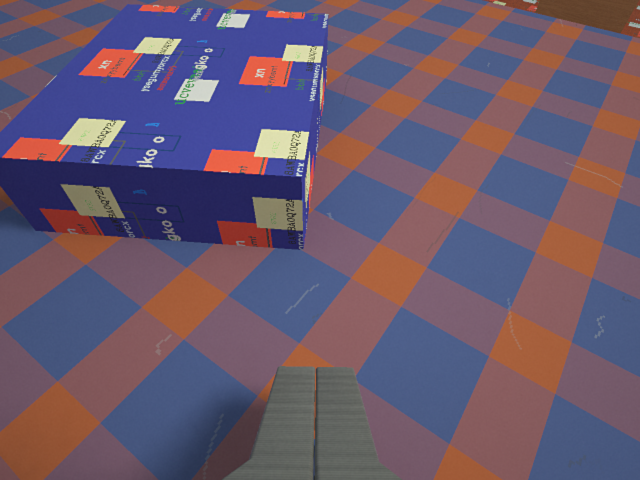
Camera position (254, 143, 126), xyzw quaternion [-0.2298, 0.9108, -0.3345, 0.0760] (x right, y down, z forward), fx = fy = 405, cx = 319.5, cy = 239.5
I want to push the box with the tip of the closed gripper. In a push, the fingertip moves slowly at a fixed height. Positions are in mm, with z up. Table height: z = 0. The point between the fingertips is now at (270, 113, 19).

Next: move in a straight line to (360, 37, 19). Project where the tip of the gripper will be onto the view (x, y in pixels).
(213, 144)

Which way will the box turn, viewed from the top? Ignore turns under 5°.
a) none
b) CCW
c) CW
a
